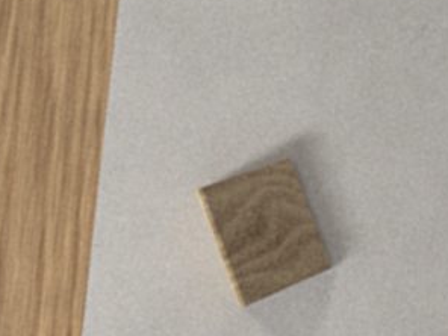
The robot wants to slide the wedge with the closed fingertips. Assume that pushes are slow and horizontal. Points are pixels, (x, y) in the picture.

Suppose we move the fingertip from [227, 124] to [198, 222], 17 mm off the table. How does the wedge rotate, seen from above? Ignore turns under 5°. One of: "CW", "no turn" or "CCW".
CCW
